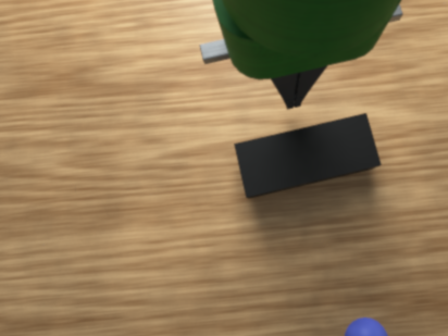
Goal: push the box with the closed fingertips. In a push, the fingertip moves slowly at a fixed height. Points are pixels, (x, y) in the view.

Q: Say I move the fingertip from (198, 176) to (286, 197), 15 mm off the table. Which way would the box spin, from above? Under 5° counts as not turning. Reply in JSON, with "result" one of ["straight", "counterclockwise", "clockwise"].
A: {"result": "counterclockwise"}
